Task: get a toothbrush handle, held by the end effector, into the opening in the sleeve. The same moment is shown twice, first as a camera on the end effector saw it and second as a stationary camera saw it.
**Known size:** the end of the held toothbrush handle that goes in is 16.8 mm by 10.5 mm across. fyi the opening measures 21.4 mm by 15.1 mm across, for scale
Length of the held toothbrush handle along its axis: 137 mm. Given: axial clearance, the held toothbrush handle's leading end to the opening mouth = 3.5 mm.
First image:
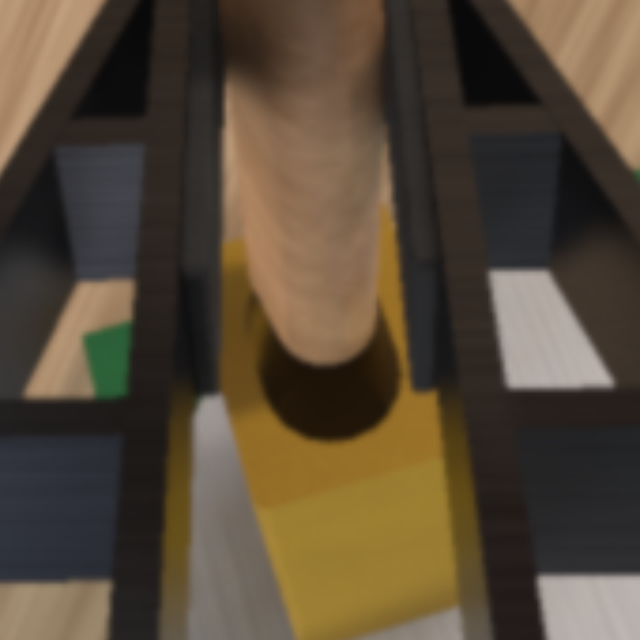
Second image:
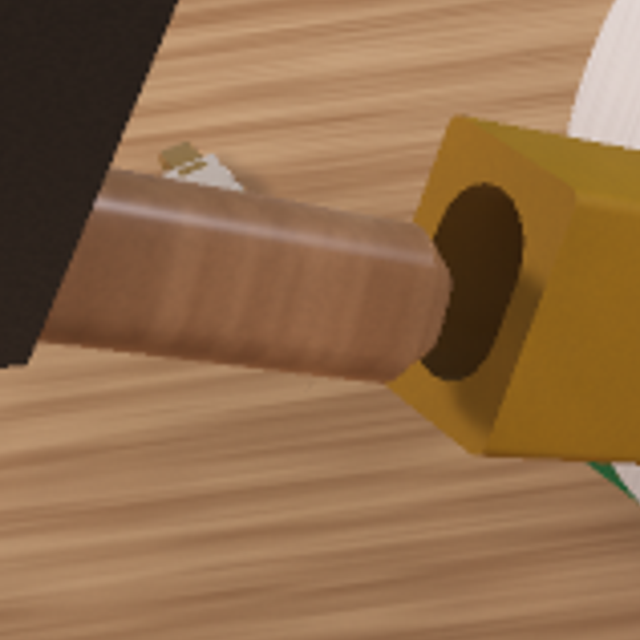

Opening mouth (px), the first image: (322, 346)
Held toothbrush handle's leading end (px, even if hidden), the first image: (311, 304)
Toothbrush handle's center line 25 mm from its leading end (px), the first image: (307, 201)
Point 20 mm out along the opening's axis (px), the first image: (309, 269)
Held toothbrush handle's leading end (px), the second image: (427, 308)
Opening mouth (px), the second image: (466, 282)
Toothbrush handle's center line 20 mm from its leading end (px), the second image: (256, 281)
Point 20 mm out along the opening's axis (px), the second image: (302, 261)
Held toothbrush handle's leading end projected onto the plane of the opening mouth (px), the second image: (454, 311)
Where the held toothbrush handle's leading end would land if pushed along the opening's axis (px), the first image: (313, 317)
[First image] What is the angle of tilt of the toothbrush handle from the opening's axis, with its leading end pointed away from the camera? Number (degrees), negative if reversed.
1
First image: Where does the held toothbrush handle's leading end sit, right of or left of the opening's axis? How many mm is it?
0.4 mm left
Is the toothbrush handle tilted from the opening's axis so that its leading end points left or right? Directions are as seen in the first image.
Left
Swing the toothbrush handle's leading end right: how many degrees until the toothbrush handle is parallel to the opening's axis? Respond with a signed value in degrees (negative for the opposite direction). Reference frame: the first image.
3
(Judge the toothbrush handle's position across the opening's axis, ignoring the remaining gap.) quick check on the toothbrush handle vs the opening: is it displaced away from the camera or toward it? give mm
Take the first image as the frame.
away from the camera, 3.4 mm
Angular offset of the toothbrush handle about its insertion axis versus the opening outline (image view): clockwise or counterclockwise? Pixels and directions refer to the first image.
counterclockwise
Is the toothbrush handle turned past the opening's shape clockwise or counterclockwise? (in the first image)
counterclockwise
